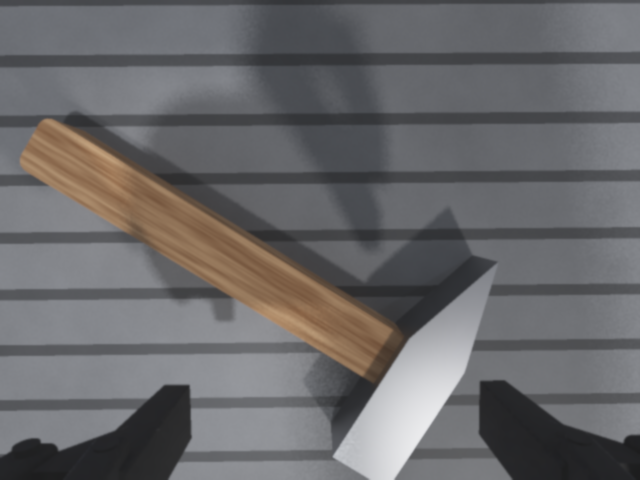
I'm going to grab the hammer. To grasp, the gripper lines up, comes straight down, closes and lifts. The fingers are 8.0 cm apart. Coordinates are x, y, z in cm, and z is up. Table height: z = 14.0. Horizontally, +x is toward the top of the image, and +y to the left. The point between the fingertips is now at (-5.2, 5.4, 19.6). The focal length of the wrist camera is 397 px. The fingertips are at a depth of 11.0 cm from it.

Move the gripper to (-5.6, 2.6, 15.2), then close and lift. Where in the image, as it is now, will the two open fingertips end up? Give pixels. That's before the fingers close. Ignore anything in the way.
(299, 364) and (505, 362)

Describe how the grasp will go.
It's held firmly, and lifts cleanly.

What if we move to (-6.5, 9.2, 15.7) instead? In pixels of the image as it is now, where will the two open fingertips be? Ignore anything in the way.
(121, 394) and (335, 391)

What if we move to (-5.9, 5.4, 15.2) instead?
(226, 374) and (433, 371)
